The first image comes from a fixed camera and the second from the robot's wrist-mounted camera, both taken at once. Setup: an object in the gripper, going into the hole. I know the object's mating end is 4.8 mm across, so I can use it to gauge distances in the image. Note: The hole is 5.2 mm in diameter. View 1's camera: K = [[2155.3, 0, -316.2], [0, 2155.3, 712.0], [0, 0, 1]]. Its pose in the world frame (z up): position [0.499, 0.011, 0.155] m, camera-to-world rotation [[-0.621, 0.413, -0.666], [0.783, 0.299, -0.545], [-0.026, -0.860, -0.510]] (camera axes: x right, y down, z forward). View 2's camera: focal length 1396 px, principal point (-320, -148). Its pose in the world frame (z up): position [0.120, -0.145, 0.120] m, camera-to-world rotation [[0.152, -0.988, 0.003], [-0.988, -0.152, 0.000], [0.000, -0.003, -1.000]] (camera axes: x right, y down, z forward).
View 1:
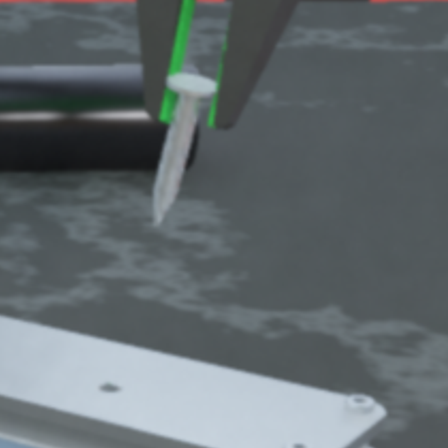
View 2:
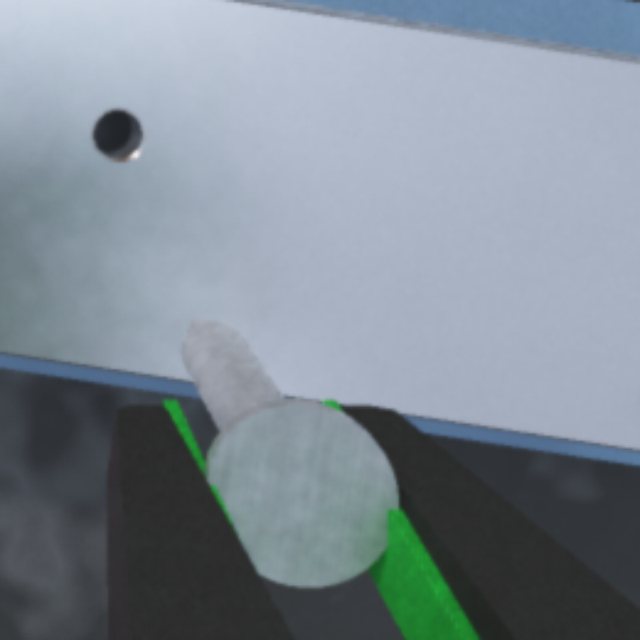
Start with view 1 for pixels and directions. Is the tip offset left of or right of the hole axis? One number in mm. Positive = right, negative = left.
7

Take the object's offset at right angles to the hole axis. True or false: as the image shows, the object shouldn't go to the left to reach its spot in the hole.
False

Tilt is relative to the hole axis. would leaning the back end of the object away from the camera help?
yes

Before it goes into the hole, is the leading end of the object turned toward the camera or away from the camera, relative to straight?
away

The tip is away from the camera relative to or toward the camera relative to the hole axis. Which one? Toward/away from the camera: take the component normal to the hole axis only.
away

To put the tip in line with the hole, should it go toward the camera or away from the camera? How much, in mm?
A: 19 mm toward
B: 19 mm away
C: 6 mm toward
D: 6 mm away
C
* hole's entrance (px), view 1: (109, 387)
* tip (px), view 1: (156, 225)
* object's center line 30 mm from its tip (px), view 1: (192, 87)
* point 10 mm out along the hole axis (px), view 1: (113, 344)
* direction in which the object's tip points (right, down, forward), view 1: [-0.12, 0.81, 0.58]
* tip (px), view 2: (195, 322)
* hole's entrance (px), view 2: (119, 135)
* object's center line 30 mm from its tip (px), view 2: (296, 488)
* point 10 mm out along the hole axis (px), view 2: (151, 155)
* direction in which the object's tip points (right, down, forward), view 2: [0.17, 0.01, 0.99]
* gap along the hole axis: 35 mm
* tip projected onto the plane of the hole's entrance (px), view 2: (74, 212)
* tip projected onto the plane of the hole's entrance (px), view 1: (143, 378)

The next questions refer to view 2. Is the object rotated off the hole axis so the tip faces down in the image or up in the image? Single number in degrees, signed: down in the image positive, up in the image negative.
0

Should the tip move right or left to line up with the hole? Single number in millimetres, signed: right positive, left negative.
5

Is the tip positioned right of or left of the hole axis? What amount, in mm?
left, 5 mm
